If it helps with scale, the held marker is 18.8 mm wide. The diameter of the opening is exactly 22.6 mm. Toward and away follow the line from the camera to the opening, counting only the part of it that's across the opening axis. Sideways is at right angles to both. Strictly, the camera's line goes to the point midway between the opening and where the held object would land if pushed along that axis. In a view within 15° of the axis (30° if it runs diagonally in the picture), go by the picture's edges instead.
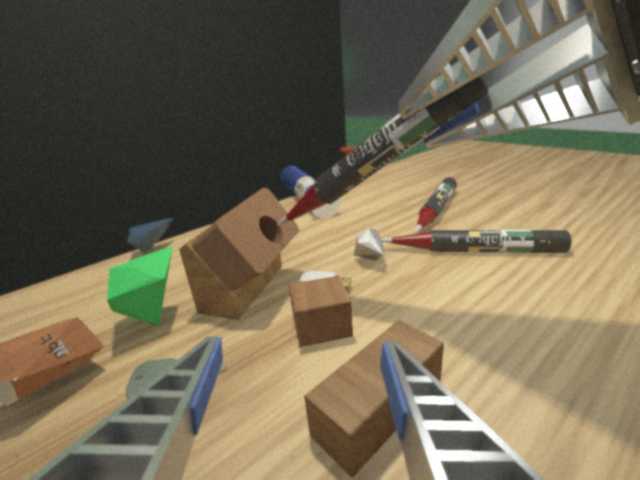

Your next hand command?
It's lined up and straight, so guide it straight in.
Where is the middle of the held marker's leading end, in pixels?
(278, 225)
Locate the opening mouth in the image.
(271, 229)
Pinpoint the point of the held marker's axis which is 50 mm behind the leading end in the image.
(330, 186)
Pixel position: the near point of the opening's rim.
(263, 235)
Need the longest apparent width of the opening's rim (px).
32 px
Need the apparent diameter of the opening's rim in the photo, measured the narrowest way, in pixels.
19 px
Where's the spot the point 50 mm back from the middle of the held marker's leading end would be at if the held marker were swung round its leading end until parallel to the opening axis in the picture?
(330, 187)
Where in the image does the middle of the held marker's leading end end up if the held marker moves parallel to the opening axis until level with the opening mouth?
(272, 229)
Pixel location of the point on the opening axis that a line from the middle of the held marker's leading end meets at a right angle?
(277, 224)
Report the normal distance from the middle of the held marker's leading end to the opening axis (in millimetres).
0.9 mm
